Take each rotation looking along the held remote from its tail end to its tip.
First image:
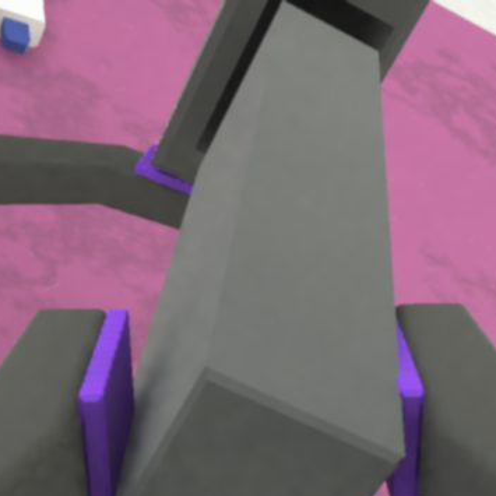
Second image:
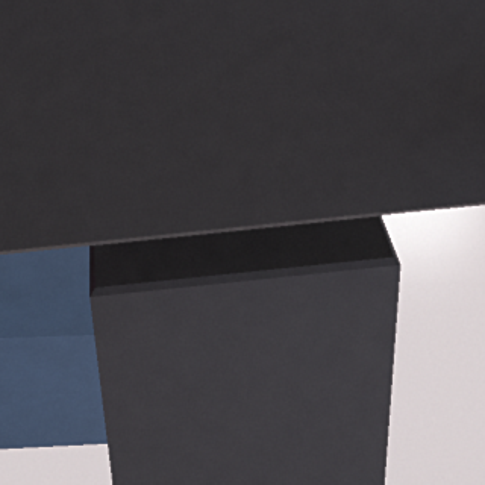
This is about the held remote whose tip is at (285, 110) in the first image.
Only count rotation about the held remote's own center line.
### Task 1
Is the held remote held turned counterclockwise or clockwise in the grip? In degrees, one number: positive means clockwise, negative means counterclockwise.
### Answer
27.1
